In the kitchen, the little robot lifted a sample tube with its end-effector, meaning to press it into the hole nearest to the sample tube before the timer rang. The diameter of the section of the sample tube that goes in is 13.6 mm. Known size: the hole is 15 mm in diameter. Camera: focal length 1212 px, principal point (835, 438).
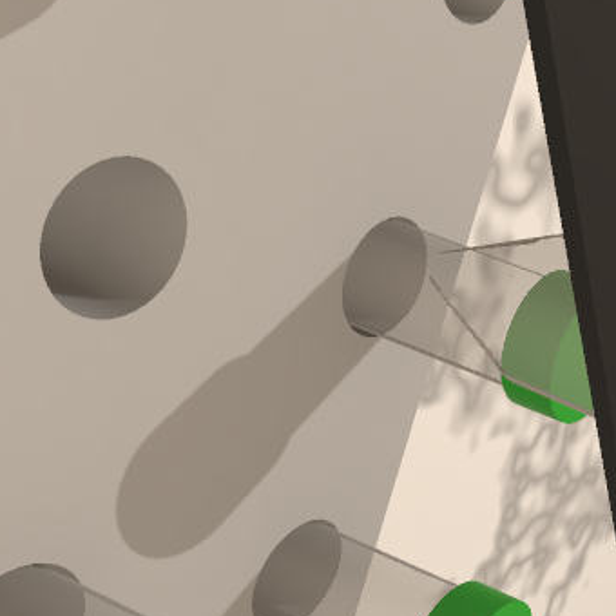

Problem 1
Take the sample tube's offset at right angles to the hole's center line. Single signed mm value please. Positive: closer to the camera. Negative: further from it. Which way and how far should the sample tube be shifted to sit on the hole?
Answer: 8.0

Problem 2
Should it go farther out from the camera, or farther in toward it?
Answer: Farther in toward the camera, 8.0 mm.

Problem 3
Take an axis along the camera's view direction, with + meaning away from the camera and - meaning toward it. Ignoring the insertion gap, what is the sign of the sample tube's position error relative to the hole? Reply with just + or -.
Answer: +

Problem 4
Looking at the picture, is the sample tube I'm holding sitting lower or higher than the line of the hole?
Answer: higher

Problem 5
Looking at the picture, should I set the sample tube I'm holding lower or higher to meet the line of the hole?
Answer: lower

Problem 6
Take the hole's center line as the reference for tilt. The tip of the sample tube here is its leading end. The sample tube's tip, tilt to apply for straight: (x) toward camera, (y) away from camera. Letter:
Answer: x

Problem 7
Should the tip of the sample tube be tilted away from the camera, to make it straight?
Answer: No
